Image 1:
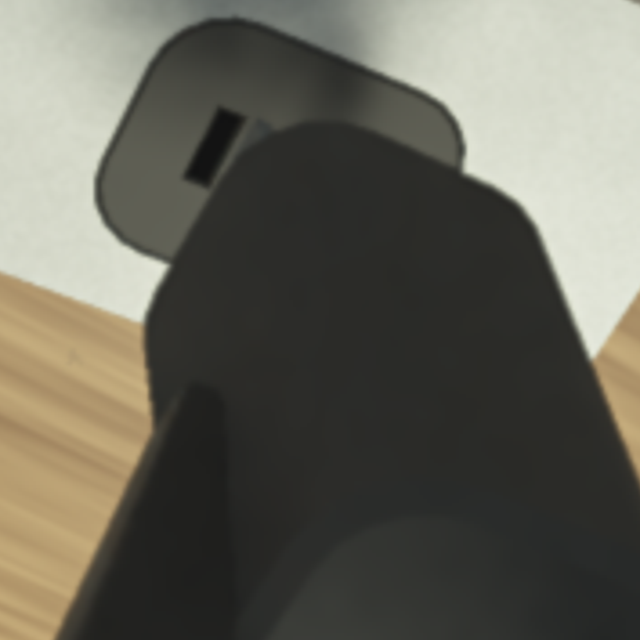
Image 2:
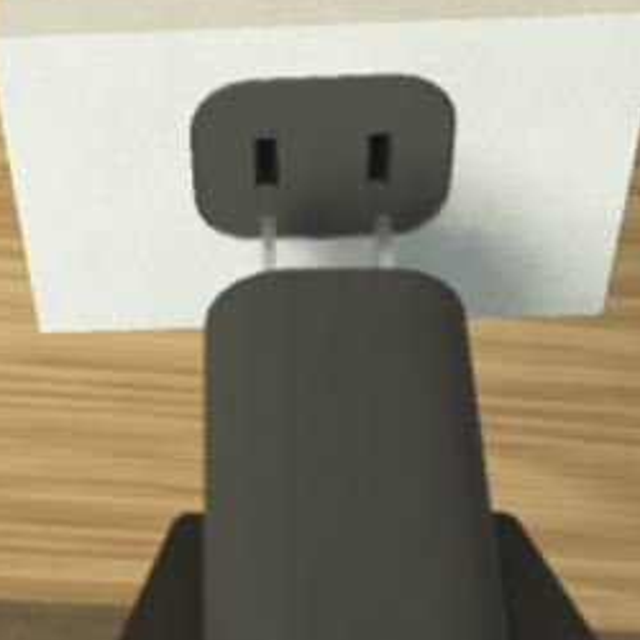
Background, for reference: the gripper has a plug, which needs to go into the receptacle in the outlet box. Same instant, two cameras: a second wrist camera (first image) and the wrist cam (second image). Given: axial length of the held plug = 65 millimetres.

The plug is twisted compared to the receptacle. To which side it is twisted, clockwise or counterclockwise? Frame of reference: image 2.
Clockwise
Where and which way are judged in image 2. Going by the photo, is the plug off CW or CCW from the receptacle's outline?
It's off 2° CW.
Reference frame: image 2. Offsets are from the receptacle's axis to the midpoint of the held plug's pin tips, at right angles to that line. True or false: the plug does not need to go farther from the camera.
True
